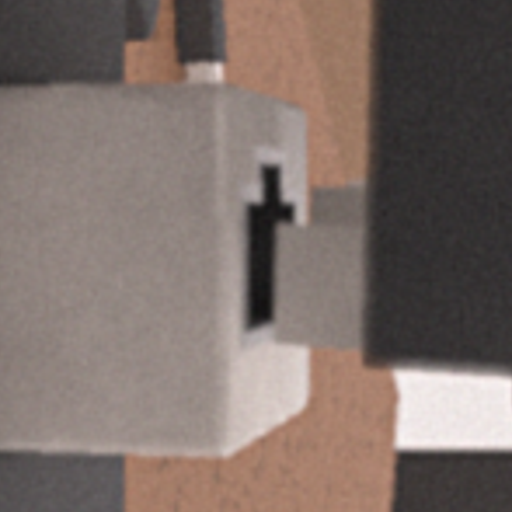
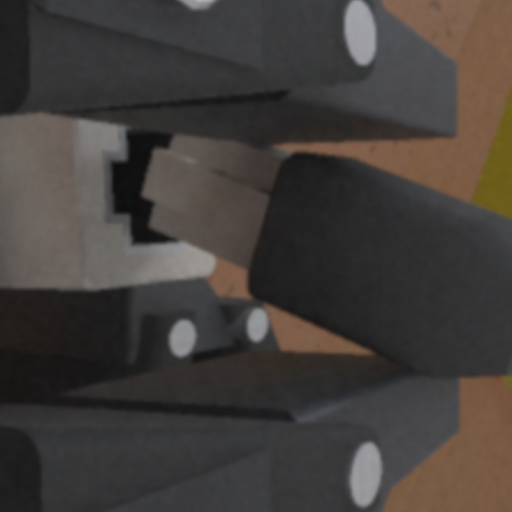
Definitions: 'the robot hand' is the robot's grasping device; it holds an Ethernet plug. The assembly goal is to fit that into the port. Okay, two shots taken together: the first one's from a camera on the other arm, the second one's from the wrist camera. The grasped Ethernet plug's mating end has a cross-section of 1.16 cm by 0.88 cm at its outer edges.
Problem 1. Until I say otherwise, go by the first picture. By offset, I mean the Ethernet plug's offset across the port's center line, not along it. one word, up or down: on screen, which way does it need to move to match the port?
up

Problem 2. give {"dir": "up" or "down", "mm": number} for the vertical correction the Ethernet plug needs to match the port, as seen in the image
{"dir": "up", "mm": 1}

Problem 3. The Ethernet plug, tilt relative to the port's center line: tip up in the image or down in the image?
Up

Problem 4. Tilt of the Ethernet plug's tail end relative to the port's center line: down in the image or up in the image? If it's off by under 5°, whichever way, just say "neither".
neither

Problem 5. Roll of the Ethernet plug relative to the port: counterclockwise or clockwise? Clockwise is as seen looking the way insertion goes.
Clockwise

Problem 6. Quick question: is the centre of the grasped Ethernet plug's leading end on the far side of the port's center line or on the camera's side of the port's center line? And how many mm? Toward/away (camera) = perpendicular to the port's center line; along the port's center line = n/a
1 mm to the far side

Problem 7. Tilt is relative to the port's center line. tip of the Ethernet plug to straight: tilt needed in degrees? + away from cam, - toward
-20°

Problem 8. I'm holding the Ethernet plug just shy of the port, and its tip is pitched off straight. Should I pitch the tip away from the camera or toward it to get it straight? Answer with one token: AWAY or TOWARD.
TOWARD
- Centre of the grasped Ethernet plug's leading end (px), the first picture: [328, 282]
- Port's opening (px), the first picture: [271, 263]
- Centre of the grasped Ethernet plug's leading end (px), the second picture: [183, 174]
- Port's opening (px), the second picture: [152, 187]
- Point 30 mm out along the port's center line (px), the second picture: [406, 181]
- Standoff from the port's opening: 3 mm
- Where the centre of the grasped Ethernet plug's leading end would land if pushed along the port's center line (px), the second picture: [160, 174]
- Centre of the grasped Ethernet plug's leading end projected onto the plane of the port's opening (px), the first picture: [277, 282]

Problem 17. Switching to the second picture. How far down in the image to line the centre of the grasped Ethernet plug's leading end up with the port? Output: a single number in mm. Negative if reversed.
1

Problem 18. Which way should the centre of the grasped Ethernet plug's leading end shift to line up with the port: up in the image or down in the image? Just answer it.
Down

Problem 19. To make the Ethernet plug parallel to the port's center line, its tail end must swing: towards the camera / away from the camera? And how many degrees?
0°
